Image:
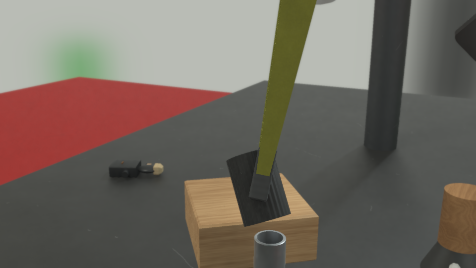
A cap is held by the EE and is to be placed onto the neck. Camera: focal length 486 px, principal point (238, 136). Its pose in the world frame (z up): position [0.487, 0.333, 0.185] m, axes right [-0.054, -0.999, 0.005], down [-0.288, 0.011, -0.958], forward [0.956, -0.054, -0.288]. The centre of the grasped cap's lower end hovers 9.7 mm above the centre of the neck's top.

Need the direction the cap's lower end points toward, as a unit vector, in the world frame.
[-0.43, -0.25, -0.87]
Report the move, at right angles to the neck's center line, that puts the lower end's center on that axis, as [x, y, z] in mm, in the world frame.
[3.8, -1.7, 0.0]
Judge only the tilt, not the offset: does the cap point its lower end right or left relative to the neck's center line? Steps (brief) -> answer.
Lower end at (267, 220)
20 mm back along its center line: (254, 172)
If it were straight, that would be at (268, 173)
The difference has a component of 15.1 px left
At about 2.52 px/mm, that's 15.1 / 2.52 = 6.0 mm
Its upper end leans asin(6.0 / 20) = 17° that way, so its lower end points right
Answer: Right
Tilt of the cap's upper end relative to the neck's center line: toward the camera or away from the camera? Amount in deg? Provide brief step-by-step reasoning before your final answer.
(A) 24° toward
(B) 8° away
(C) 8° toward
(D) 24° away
If it were straight, the cap would be seen about 64° from end-on
It's seen about 88° from end-on
Its upper end leans 88 - 64 = 24° away from the camera, so its lower end points toward the camera
Answer: D
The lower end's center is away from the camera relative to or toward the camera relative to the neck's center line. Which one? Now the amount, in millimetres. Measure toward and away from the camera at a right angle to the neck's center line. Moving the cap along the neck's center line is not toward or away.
Toward, 4.0 mm
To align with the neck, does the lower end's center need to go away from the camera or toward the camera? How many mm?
Away, 4.0 mm
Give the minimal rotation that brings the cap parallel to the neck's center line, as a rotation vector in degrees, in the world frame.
[15, -26, 0]
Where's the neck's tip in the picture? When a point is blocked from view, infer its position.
(270, 237)
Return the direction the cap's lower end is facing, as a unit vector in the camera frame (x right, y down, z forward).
[0.27, 0.95, -0.15]
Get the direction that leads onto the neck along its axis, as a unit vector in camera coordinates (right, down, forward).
[0.00, 0.96, 0.29]
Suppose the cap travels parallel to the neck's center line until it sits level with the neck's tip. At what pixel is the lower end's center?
(267, 242)
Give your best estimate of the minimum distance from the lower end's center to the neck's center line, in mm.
4.2 mm
